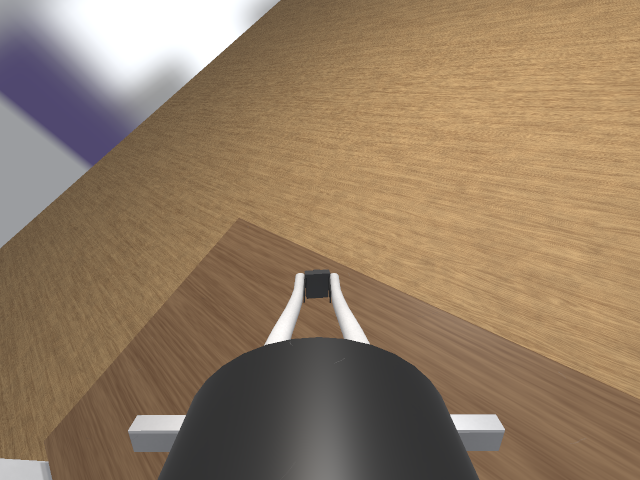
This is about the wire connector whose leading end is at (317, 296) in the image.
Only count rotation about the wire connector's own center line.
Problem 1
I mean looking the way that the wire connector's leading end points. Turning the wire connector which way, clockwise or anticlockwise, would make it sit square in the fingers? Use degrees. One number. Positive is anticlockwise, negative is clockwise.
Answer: -8
